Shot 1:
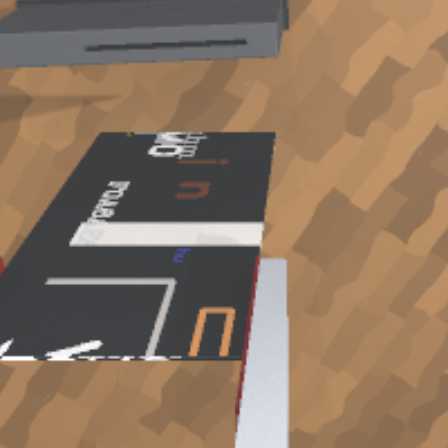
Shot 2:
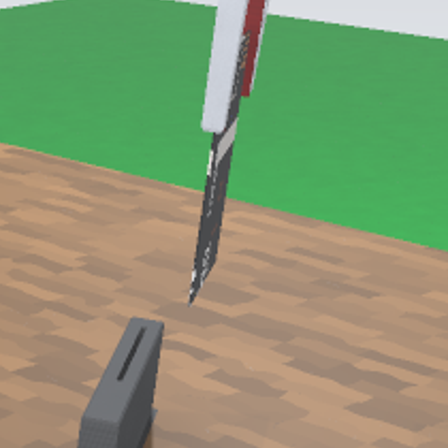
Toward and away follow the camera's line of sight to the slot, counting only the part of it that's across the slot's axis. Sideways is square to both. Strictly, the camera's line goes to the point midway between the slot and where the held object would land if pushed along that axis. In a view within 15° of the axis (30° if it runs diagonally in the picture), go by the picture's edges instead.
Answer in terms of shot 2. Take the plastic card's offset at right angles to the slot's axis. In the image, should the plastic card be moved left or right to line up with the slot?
Left

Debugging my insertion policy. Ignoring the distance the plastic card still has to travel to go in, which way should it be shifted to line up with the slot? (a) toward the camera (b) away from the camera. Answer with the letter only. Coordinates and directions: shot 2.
a

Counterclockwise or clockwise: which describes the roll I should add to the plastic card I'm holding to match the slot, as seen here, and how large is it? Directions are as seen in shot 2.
Counterclockwise, 3°.

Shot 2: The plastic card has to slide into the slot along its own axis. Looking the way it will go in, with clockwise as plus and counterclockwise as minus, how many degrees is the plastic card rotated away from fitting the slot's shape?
+3°

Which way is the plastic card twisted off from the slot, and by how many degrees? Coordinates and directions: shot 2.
Clockwise, 3°
